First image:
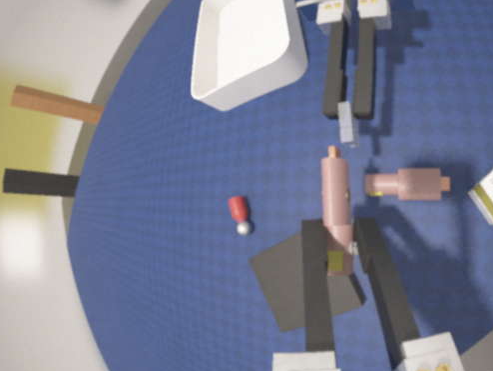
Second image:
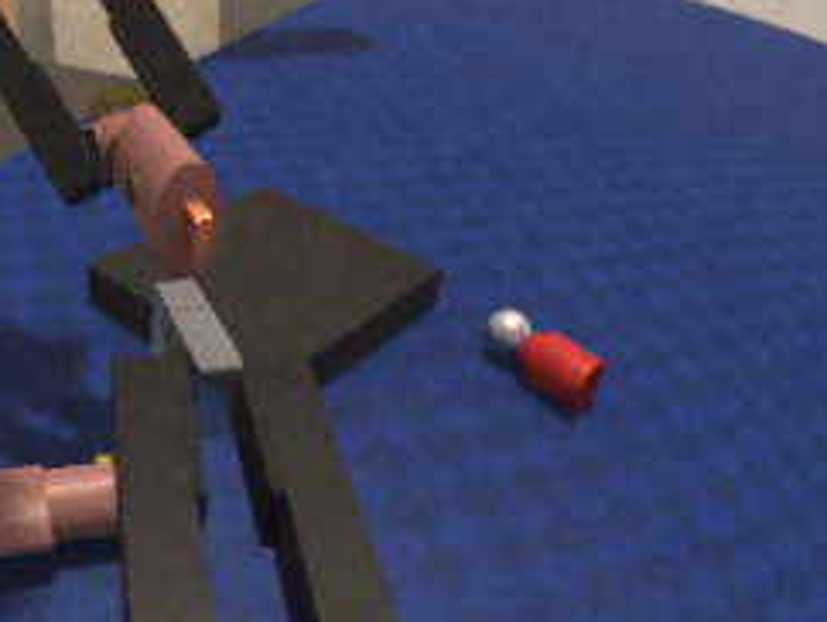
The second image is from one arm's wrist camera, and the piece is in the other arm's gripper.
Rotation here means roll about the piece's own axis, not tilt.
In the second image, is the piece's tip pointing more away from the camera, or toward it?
toward
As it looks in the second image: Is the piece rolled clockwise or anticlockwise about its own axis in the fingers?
clockwise
